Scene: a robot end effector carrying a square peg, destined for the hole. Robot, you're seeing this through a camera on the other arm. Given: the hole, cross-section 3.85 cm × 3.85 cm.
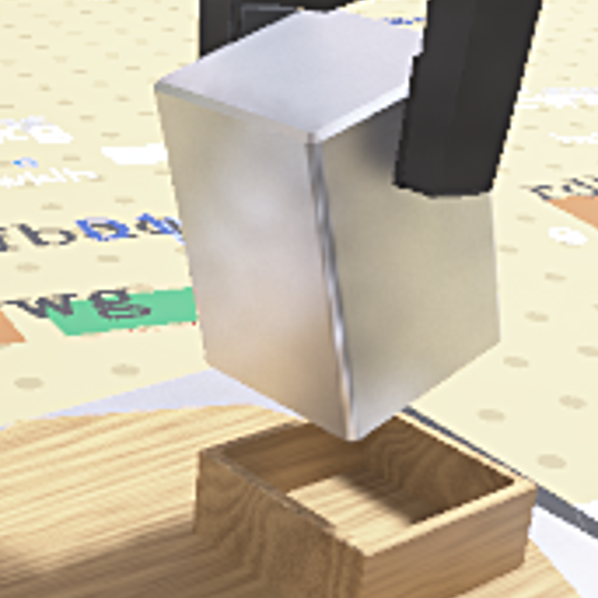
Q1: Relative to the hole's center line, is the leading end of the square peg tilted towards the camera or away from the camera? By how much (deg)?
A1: away, 12°

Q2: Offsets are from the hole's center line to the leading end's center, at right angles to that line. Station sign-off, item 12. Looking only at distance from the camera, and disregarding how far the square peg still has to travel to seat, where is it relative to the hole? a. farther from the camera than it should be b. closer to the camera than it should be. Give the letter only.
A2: a

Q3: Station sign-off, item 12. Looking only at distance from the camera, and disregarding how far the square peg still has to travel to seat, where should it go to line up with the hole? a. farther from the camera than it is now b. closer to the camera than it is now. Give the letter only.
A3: b

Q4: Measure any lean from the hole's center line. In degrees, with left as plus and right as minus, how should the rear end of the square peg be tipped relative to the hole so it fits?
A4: -11°

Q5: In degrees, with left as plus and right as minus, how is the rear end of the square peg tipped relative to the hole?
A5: +11°

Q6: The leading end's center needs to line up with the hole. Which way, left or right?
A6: right

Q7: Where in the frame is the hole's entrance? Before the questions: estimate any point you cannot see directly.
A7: [369, 466]

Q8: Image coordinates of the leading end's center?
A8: [353, 355]

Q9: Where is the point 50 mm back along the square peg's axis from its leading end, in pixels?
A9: [319, 95]

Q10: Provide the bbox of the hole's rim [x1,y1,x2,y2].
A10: [217, 402, 520, 544]

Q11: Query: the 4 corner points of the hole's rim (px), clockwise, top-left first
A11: [217, 450], [371, 402], [520, 482], [366, 544]

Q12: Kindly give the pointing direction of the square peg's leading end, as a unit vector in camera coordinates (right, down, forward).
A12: [0.21, 0.80, 0.56]

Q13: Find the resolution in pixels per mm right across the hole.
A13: 5.6

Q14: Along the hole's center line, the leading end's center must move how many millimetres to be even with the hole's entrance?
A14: 19 mm

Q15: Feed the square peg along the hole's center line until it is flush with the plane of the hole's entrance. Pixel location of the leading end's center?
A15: [343, 450]
